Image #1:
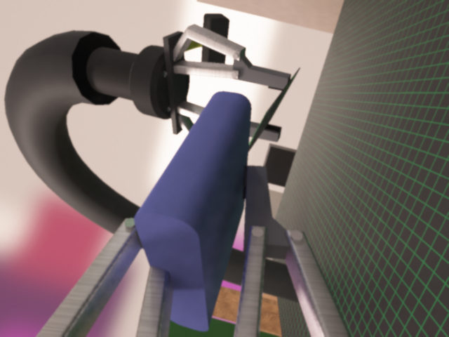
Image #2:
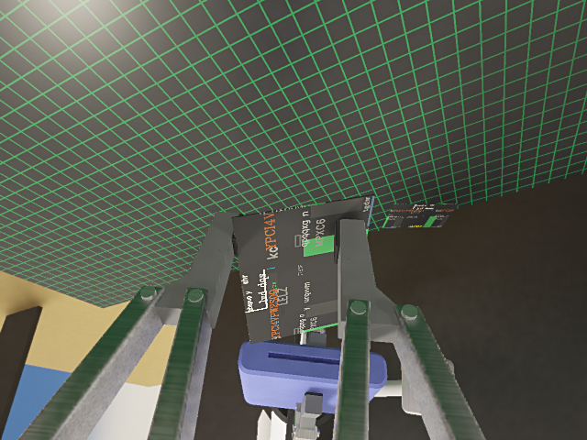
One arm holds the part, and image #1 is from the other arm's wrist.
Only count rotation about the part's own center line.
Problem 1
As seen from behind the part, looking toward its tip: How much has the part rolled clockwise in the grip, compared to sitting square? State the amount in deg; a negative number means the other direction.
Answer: -19

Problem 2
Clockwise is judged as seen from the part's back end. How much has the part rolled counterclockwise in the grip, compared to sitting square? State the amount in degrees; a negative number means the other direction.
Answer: 19

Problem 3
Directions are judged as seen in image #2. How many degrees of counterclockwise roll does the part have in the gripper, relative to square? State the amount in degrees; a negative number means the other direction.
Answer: 19
